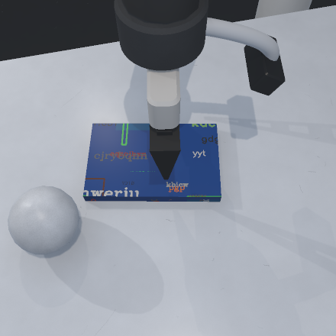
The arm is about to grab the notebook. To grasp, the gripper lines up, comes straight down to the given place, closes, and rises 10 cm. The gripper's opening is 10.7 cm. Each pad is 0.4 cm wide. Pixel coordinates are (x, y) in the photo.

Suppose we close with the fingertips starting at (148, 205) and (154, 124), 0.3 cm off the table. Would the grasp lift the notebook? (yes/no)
yes
